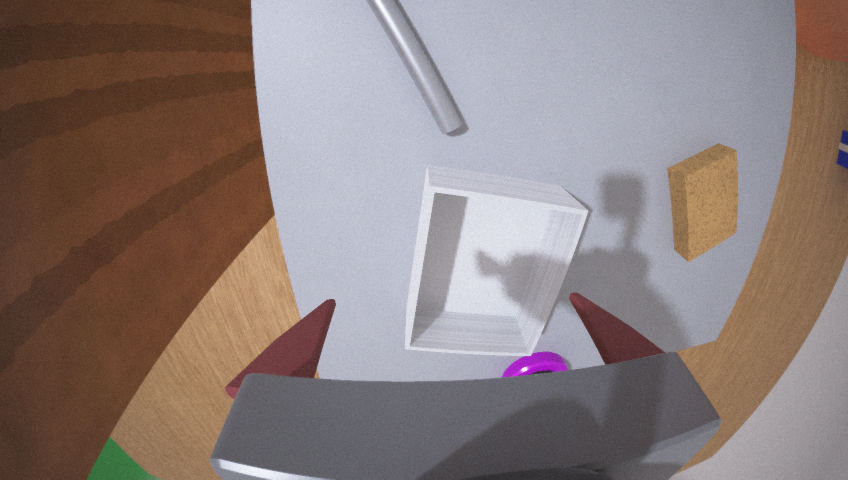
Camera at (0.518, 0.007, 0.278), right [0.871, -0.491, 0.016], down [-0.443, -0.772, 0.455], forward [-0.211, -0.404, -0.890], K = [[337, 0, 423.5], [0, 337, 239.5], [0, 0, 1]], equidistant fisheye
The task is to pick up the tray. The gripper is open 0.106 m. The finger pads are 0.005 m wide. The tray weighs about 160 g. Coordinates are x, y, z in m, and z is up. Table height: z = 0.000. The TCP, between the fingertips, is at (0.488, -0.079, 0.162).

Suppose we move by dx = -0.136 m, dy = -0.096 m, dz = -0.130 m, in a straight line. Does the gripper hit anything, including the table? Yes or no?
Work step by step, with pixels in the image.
Path of the gripper's tip: (456, 301) to (365, 340)
Height above the table: 0.162 m to 0.032 m
After 0.184 m, a finger hits the tray at (429, 348).
Answer: Yes

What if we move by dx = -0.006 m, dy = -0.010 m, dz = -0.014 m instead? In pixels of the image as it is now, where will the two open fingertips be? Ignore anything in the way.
(343, 304) and (553, 299)

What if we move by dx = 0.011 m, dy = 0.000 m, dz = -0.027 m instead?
(364, 260) and (569, 256)

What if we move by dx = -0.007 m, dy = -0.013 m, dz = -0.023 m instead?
(349, 297) and (549, 292)

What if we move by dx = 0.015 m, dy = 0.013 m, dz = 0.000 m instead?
(345, 266) and (592, 261)

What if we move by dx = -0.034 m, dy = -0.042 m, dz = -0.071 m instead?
(353, 300) and (504, 298)

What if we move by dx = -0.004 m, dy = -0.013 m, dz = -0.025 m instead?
(354, 294) and (553, 289)

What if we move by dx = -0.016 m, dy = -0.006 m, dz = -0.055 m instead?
(340, 263) and (516, 260)

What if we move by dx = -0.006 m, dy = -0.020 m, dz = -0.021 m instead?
(357, 309) and (554, 304)
